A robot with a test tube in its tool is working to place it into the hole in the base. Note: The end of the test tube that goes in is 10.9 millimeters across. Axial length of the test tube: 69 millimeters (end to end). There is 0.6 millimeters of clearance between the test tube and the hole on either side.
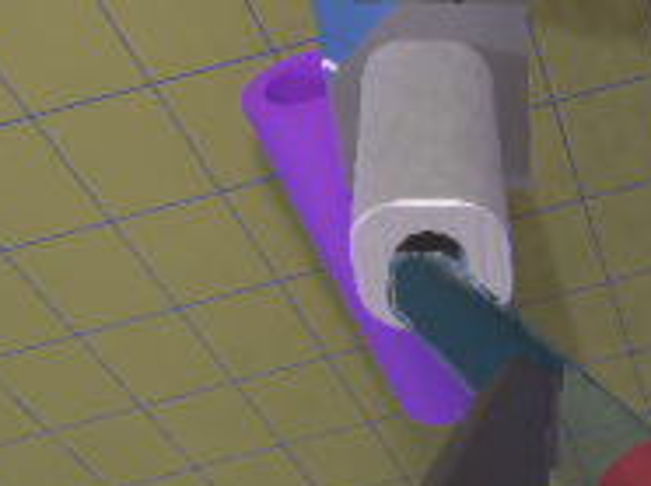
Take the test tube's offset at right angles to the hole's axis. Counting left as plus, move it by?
-5 mm
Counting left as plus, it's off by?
5 mm
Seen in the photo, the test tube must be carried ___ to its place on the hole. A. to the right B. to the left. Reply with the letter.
A
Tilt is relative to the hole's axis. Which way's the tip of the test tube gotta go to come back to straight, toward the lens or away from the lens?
Toward
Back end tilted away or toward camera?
toward
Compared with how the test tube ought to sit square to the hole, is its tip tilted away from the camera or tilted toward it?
Away from the camera
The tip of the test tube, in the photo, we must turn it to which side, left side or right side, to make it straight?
right
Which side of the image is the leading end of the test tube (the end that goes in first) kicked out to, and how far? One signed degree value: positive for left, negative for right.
23°
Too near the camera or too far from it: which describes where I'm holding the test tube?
Too near the camera.
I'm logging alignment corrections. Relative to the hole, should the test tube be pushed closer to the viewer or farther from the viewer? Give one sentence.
It should be pushed farther from the viewer.
